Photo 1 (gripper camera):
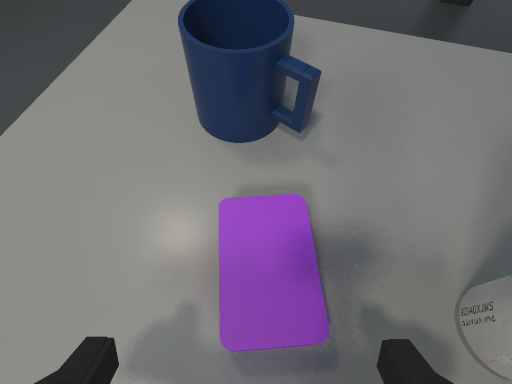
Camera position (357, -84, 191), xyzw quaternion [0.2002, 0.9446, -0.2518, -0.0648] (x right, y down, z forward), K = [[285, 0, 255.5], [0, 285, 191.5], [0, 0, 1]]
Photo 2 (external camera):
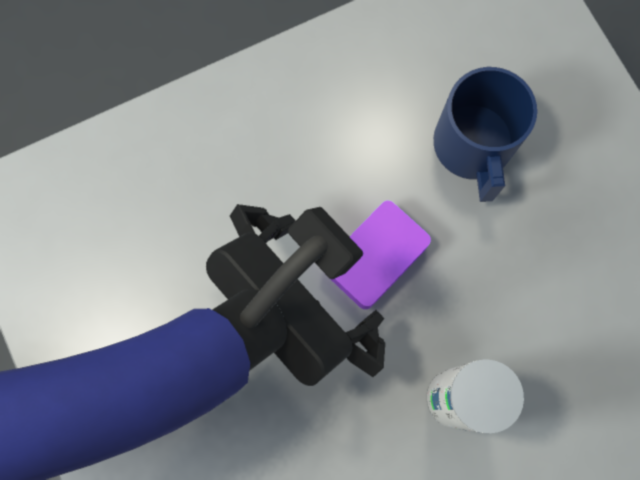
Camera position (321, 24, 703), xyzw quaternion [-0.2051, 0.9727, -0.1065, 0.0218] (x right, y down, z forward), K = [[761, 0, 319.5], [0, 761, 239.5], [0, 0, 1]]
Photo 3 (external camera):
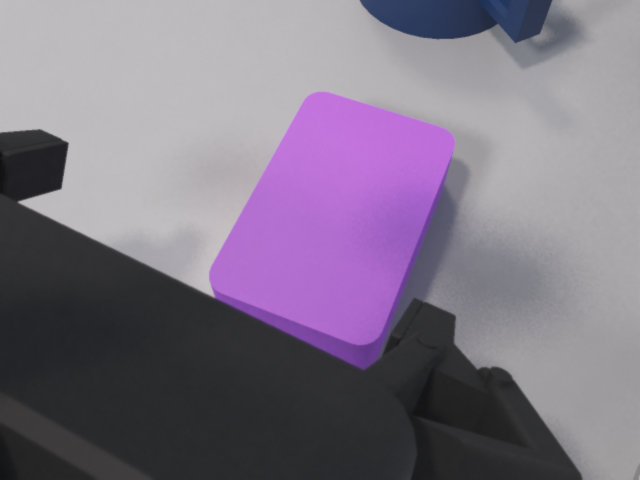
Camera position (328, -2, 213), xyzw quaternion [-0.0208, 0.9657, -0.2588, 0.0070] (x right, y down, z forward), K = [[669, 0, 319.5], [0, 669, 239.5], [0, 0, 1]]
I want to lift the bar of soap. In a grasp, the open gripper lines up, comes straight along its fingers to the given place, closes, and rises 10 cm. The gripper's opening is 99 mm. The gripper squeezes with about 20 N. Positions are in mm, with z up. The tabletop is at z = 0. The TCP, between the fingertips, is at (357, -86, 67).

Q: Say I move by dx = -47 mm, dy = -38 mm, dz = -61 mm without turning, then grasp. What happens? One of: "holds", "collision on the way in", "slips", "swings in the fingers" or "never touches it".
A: holds

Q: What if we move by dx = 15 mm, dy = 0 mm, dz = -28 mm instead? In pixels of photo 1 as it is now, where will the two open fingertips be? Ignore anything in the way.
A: (108, 367) and (328, 368)

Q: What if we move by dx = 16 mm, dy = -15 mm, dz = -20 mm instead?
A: (90, 333) and (311, 335)

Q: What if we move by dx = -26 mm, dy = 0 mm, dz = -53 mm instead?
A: (203, 330) and (379, 332)

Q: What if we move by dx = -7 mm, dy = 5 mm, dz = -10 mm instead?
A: (148, 356) and (391, 358)

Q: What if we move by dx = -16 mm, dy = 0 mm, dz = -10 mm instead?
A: (164, 333) and (398, 335)

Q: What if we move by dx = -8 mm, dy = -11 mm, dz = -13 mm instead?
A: (143, 316) and (367, 318)
